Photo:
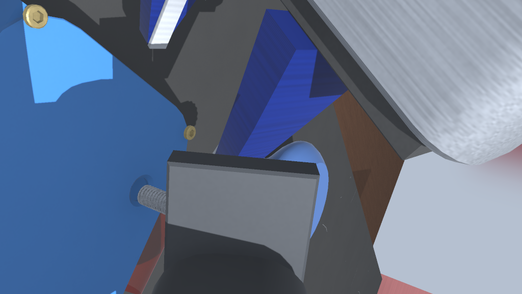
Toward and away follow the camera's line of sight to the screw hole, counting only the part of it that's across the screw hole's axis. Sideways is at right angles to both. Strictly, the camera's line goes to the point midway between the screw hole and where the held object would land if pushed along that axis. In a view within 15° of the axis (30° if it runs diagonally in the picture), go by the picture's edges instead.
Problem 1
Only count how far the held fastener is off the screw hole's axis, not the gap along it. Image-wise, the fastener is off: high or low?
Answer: Low
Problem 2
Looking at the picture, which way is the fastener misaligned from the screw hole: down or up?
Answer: Down
